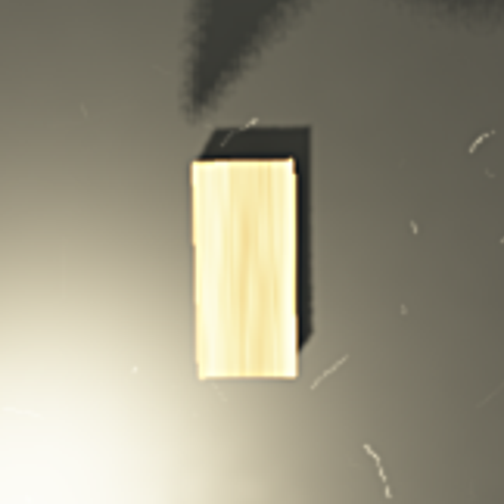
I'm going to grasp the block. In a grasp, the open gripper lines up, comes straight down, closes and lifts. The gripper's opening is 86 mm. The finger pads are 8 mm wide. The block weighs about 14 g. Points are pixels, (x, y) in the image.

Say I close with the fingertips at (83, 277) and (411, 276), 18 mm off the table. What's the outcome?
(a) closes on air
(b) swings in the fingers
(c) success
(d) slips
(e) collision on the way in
a
